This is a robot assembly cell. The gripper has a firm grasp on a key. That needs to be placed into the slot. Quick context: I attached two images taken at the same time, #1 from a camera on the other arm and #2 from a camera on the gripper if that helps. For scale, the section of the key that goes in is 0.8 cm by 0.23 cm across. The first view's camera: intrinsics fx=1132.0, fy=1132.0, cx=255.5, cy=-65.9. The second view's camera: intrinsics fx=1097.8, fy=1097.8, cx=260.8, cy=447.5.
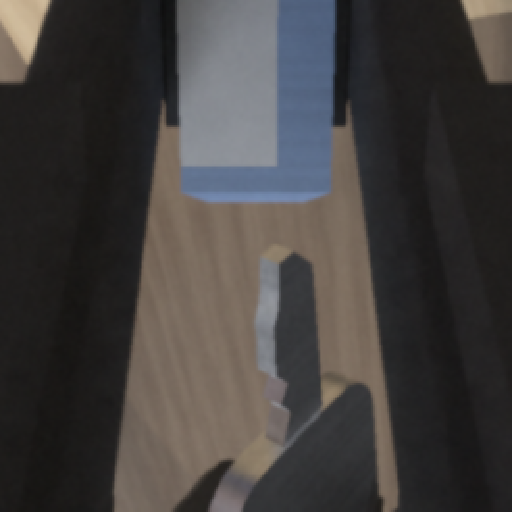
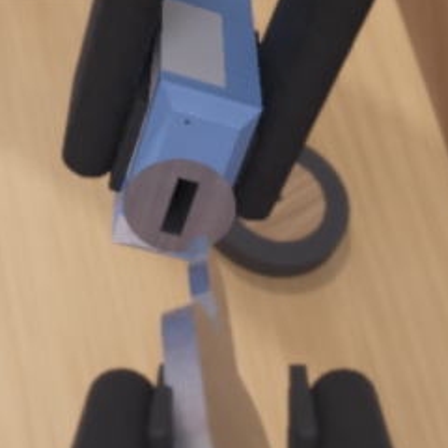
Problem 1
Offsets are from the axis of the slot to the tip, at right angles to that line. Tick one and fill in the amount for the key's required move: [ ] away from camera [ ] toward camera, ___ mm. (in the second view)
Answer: Away from camera, 2.6 mm
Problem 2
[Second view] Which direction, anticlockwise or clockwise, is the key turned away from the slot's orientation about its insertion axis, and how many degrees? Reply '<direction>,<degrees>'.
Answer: anticlockwise,38
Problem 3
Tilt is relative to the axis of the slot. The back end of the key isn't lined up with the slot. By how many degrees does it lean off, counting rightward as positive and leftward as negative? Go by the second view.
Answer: +4°
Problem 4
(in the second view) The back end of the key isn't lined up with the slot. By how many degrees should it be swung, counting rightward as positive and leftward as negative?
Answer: -4°
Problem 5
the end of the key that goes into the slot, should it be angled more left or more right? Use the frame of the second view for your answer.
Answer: right
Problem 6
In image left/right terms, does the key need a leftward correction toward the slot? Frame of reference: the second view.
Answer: Yes
